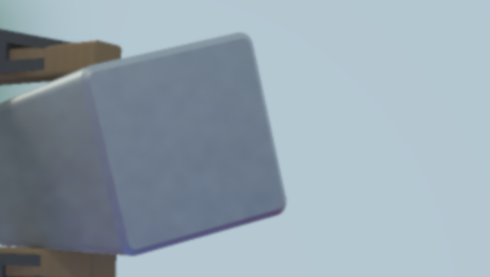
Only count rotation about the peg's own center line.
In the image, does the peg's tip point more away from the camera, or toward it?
Toward

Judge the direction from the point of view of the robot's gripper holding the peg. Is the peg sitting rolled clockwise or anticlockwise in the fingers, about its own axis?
Clockwise
